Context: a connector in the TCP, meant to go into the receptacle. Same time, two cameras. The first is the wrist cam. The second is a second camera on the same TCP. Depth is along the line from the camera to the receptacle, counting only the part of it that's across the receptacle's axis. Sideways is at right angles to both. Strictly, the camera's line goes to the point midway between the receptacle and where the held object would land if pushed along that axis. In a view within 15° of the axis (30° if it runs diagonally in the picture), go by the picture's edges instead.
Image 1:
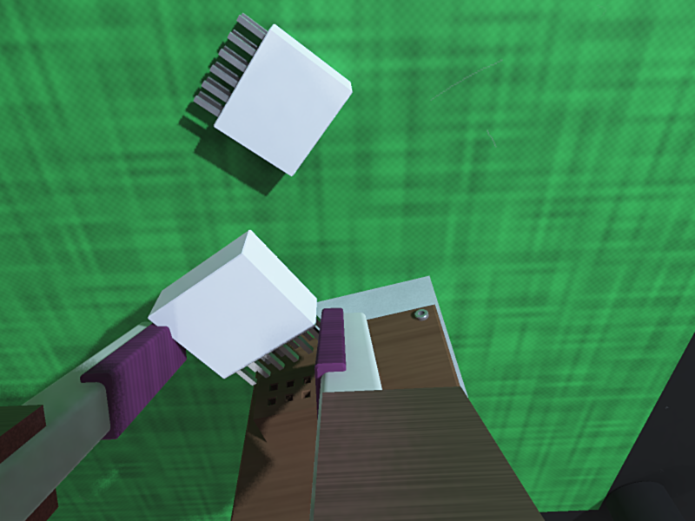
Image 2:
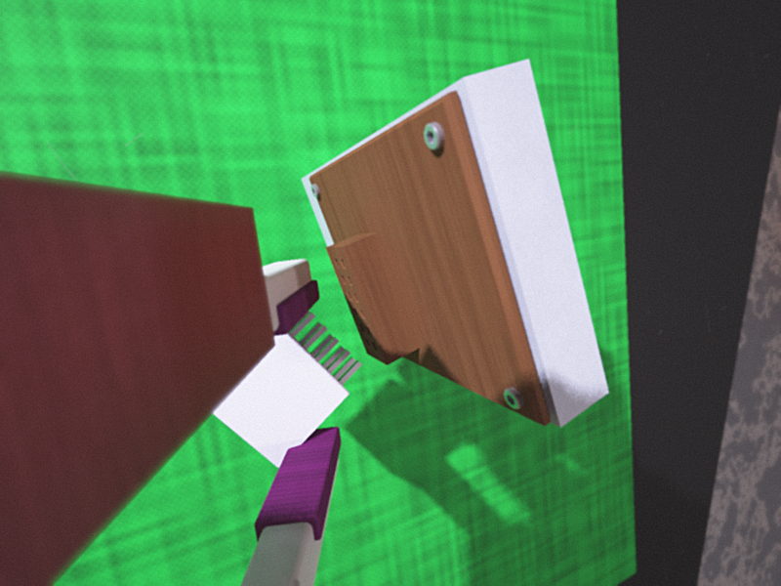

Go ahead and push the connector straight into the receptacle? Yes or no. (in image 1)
No. Tilt the connector's rear end 18 deg right and 9 deg closer to the camera, pivoting on its leading end. Move the connector 2.8 mm right and 5.1 mm closer to the camera. Then guide it straight in.
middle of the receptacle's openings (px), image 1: [315, 385]
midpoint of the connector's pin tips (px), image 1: [290, 356]
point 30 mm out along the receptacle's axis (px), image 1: [278, 306]
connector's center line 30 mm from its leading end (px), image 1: [213, 287]
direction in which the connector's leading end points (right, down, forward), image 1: [0.59, 0.68, 0.45]
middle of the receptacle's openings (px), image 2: [355, 305]
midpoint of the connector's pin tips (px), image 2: [328, 331]
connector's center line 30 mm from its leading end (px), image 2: [249, 409]
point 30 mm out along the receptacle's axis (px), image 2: [255, 352]
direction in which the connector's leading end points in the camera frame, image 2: [0.68, -0.69, 0.24]
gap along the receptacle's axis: 9.3 mm
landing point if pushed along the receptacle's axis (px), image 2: [356, 317]
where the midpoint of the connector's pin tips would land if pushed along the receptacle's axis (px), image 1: [300, 378]
